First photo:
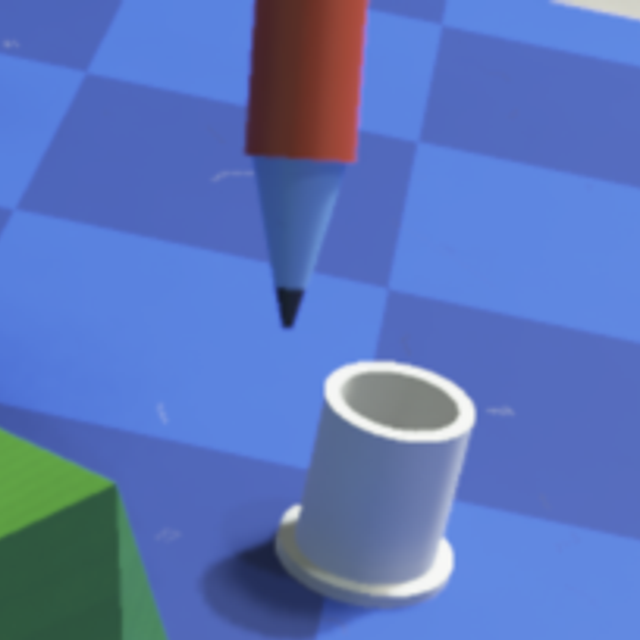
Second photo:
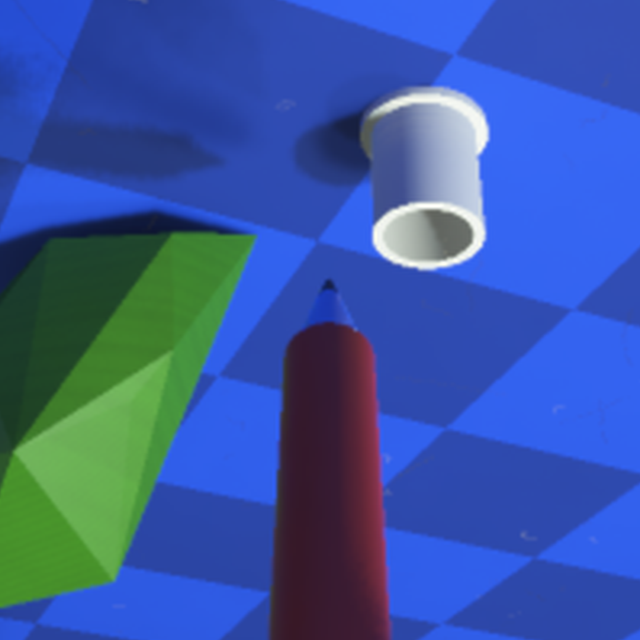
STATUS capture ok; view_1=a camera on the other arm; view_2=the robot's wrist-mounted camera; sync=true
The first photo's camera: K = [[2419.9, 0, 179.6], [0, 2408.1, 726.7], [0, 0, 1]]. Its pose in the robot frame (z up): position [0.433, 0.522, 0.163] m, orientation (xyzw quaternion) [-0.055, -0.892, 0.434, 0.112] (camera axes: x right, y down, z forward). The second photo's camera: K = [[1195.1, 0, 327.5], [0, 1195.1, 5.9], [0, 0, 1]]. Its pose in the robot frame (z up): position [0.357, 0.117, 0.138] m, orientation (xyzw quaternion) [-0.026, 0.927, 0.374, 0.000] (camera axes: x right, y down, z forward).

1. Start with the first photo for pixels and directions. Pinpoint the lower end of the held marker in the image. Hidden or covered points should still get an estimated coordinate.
(287, 329)
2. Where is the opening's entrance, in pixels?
(399, 400)
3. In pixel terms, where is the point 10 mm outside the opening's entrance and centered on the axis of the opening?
(417, 328)
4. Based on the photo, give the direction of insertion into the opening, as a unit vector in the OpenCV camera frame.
[-0.15, 0.79, 0.60]
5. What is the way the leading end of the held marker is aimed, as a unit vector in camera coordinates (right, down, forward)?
[-0.06, 0.97, 0.25]
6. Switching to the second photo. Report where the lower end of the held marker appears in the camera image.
(329, 282)
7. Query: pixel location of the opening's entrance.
(428, 236)
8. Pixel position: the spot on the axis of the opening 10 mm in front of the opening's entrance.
(431, 289)
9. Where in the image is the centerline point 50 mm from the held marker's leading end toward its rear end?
(329, 521)
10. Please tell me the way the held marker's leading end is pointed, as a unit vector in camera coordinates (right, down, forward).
[0.00, -0.35, 0.94]
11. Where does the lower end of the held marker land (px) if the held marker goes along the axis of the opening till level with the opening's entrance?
(330, 233)
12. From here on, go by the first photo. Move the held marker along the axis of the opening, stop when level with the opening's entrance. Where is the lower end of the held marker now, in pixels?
(273, 398)
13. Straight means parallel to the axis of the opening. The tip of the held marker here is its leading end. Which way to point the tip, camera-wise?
Away from the camera.
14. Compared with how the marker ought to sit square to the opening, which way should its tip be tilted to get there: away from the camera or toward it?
Away from the camera
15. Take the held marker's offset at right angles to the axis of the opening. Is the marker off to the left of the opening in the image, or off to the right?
It's off to the left.
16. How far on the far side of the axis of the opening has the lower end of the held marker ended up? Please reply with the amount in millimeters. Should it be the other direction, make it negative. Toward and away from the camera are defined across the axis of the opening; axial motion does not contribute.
-6.0
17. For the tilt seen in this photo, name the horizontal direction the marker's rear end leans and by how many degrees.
Left, 8°
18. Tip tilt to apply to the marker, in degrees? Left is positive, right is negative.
+8°
